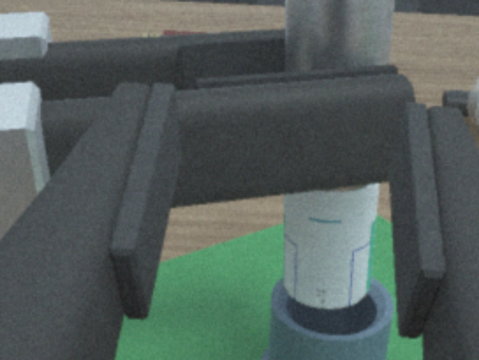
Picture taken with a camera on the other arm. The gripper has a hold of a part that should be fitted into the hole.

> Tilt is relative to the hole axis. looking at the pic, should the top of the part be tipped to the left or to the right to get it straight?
right

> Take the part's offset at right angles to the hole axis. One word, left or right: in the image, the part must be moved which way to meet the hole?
right

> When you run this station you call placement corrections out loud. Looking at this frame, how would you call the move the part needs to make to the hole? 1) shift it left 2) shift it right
2

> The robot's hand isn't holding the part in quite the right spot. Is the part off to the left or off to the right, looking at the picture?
It's off to the left.
